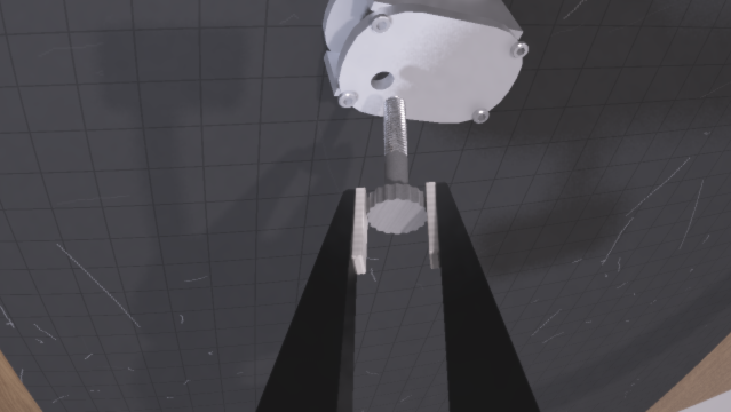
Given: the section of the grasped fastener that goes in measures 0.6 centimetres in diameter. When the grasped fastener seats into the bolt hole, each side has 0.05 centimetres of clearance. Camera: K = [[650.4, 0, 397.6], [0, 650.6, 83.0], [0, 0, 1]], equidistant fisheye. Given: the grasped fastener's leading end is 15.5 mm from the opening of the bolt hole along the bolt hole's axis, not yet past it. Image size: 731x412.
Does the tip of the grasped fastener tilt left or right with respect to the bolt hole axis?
right
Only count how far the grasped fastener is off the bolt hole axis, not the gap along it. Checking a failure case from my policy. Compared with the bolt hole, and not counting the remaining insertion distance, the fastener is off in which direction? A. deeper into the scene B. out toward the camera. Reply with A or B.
B
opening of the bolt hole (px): [382, 80]
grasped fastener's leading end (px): [394, 103]
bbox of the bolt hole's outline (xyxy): [370, 71, 393, 90]
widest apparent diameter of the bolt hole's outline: 24 px
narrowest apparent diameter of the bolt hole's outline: 18 px
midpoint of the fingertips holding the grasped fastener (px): [396, 192]
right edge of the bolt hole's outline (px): [393, 76]
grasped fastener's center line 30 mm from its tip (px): [396, 192]
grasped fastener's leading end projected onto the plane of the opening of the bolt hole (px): [380, 67]
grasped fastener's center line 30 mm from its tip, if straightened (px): [426, 186]
